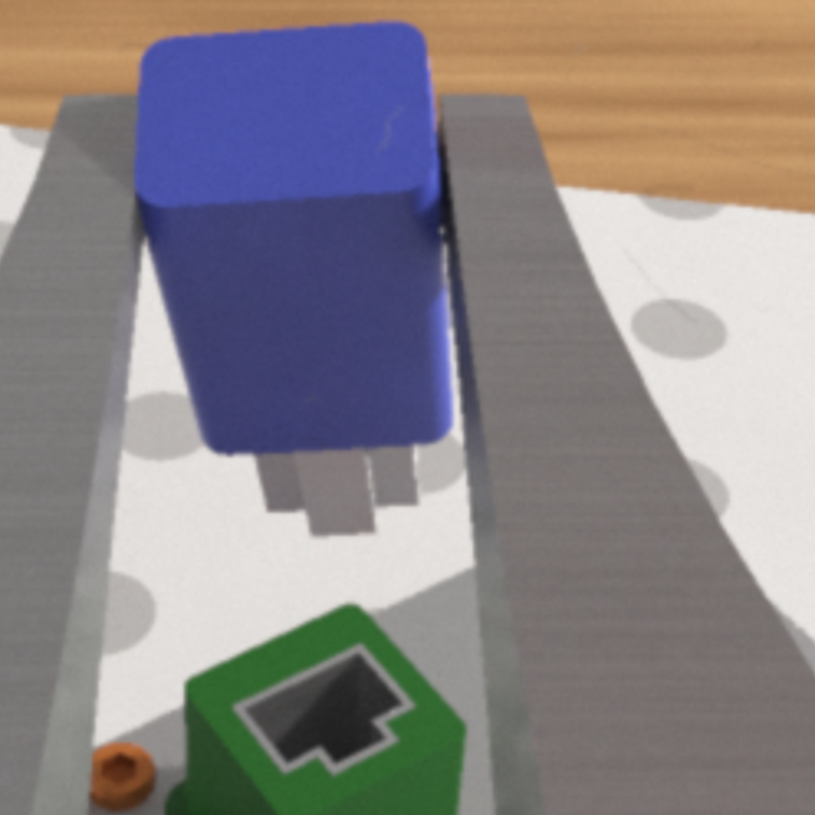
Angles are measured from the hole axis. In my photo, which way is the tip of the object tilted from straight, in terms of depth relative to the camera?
Away from the camera

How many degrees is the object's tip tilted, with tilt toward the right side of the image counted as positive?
6°

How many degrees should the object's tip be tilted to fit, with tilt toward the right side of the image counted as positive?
-6°

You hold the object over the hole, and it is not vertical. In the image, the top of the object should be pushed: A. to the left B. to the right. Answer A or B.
B

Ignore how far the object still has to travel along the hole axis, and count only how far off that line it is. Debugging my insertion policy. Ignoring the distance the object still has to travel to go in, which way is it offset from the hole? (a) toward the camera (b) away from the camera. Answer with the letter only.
b

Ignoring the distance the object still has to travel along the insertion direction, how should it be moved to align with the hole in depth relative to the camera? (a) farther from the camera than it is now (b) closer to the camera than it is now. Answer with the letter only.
b

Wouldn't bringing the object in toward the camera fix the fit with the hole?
Yes

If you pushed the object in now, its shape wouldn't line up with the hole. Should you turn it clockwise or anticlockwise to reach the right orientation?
Turn it anticlockwise.

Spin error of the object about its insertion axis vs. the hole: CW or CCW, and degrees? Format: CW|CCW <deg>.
CW 33

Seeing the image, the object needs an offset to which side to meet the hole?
The left
